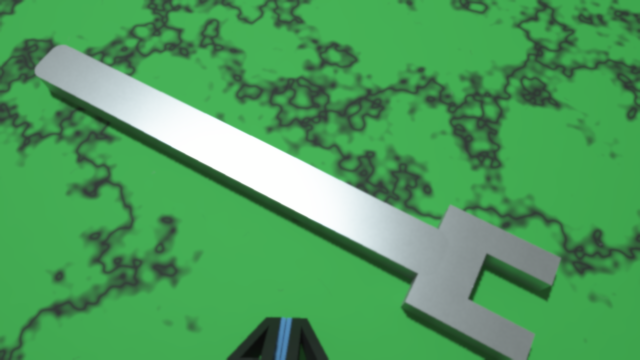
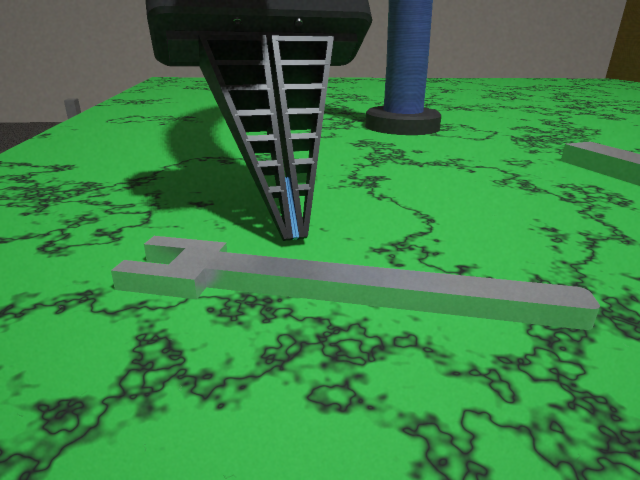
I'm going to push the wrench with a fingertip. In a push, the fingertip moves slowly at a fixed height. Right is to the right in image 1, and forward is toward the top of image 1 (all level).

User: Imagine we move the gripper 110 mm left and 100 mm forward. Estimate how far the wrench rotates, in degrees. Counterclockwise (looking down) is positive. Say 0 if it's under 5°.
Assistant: 0
